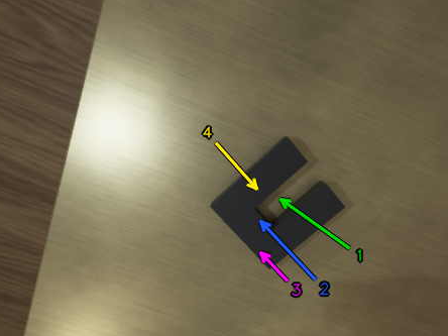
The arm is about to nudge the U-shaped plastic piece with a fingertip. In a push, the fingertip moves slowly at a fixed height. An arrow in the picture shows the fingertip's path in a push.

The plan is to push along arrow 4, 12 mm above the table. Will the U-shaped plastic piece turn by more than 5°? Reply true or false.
false
